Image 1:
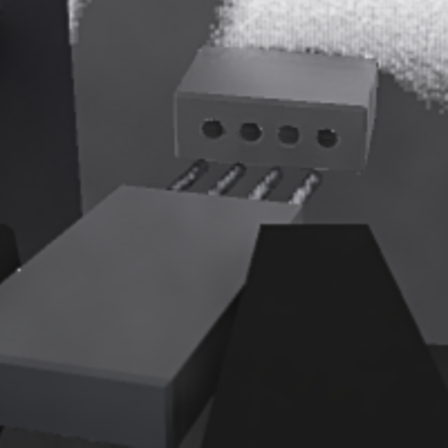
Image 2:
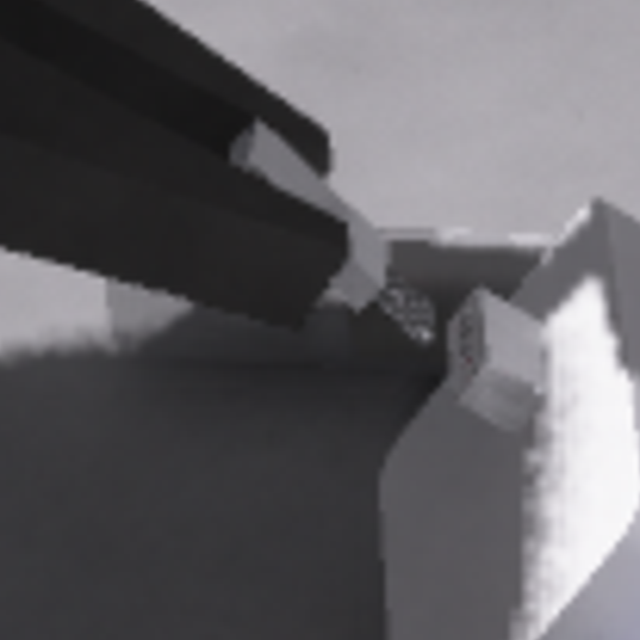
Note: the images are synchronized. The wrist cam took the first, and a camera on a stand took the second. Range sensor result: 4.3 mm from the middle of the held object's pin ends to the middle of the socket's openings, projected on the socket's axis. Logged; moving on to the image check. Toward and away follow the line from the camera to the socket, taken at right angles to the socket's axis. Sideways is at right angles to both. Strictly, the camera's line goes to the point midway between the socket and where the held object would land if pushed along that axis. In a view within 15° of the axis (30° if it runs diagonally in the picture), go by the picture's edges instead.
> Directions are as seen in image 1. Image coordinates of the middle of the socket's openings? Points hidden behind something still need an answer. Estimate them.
(269, 135)
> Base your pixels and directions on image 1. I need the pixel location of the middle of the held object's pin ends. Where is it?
(258, 172)
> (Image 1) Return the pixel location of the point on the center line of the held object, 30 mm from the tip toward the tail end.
(59, 385)
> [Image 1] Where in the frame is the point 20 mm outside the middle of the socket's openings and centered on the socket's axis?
(211, 290)
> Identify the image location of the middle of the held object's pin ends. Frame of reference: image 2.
(430, 331)
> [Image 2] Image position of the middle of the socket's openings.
(464, 342)
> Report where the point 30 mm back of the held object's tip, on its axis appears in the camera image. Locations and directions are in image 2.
(248, 159)
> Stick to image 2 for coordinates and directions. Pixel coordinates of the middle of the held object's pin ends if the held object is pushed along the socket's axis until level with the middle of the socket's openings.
(459, 347)
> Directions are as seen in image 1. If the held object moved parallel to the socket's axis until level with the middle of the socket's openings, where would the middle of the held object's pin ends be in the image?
(268, 144)
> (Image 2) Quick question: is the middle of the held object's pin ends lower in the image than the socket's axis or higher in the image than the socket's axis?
lower
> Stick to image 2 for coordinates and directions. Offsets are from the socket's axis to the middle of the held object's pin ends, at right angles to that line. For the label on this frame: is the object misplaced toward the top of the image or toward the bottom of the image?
Bottom
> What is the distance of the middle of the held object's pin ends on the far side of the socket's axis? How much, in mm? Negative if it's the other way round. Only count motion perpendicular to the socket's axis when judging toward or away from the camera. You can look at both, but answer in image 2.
0.5
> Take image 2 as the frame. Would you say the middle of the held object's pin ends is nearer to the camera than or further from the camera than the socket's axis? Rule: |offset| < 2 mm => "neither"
neither
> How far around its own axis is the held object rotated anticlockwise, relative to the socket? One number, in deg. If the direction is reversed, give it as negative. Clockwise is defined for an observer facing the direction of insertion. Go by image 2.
4
